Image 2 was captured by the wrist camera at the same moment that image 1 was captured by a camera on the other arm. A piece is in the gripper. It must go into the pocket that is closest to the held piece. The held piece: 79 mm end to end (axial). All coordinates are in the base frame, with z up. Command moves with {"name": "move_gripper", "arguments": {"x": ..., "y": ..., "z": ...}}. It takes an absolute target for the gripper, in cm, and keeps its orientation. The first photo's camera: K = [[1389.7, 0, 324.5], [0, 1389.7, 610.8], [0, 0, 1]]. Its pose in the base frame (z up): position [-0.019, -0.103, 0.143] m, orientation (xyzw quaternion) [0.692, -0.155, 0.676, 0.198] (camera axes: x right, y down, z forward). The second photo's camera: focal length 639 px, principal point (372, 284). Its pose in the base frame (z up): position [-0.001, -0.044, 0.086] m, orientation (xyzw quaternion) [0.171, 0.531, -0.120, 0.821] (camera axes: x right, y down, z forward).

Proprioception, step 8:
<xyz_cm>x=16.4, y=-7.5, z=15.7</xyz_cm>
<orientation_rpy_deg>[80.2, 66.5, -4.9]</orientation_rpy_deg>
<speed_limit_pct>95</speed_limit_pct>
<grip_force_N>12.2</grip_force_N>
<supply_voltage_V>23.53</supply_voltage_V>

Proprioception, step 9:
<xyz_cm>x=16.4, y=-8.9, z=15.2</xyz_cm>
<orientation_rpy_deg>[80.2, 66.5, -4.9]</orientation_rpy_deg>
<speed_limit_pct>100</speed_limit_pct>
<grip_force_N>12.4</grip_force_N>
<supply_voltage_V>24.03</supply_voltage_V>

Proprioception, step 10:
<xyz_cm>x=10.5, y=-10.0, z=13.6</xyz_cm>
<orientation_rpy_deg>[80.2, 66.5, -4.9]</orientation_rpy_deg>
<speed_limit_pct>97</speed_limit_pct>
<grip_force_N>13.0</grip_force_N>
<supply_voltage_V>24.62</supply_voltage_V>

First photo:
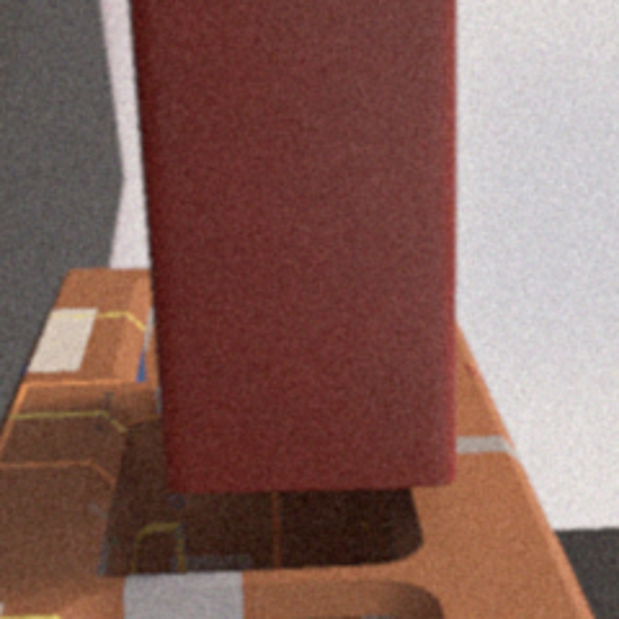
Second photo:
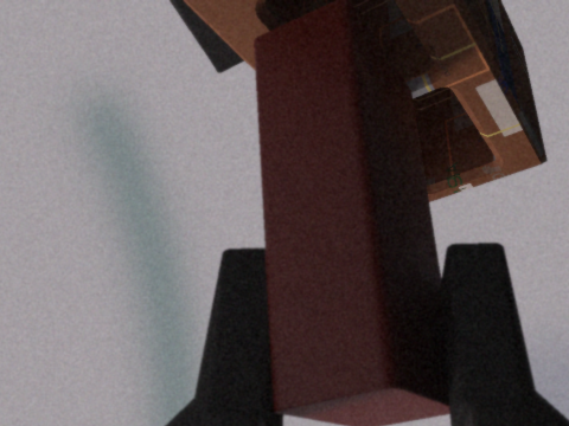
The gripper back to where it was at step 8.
{"name": "move_gripper", "arguments": {"x": 16.4, "y": -7.5, "z": 15.7}}
